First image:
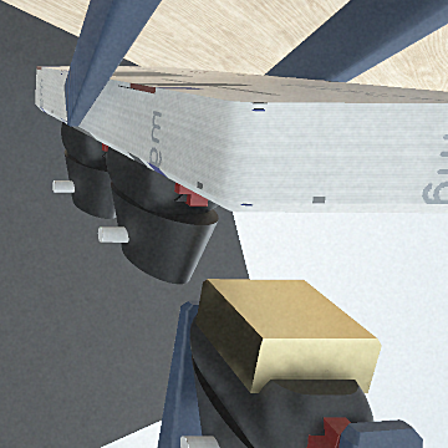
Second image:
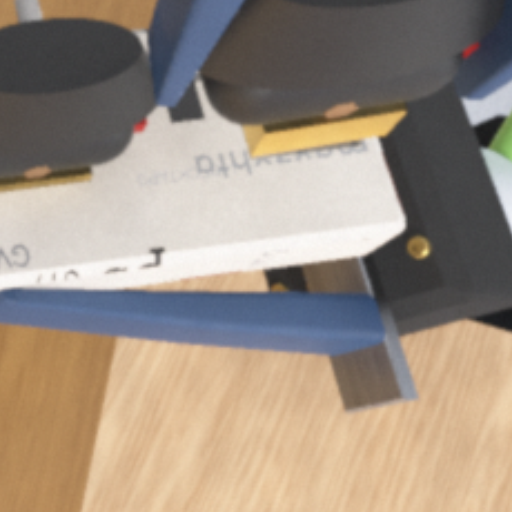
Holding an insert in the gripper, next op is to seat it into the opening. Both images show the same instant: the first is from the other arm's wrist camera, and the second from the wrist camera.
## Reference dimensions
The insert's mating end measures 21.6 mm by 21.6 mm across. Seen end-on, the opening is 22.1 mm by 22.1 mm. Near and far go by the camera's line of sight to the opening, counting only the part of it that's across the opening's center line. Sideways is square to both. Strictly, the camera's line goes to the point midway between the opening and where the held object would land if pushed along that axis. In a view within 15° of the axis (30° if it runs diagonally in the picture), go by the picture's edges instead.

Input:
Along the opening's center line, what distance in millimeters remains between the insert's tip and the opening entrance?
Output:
26 mm

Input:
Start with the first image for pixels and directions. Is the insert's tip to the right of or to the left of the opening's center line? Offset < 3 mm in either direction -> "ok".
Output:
ok

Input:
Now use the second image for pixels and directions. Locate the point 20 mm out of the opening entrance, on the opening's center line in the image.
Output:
x=332, y=53

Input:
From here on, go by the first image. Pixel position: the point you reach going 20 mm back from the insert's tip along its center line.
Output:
x=266, y=391

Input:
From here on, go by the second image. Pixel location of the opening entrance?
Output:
x=290, y=100

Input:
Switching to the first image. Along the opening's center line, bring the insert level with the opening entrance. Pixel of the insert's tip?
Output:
x=302, y=174

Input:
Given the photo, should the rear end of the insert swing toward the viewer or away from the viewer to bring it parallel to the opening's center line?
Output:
toward

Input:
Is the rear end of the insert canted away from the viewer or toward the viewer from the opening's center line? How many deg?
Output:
6 degrees away

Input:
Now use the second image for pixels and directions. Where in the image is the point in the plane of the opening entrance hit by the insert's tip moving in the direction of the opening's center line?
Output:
x=245, y=147

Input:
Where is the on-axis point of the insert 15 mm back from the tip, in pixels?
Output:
x=322, y=48

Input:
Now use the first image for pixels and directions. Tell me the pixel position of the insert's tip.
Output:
x=285, y=306

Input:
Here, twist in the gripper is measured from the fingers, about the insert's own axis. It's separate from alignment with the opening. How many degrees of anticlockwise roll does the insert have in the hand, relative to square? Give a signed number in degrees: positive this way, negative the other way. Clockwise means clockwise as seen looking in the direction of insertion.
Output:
6

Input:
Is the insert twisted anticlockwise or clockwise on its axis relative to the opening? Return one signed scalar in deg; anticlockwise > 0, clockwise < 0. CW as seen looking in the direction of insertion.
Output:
0

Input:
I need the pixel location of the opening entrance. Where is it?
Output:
x=296, y=189

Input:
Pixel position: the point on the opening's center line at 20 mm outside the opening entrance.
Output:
x=282, y=301

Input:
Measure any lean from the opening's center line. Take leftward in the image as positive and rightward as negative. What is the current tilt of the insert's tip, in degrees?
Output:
-4°

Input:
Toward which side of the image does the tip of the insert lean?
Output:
Right

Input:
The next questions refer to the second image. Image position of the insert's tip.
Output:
x=297, y=88

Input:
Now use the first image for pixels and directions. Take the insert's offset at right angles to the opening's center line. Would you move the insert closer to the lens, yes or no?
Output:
Yes

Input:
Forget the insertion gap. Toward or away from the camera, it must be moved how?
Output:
Toward the camera

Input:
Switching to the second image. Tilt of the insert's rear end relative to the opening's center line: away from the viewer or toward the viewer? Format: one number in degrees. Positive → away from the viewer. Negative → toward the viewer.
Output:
-5
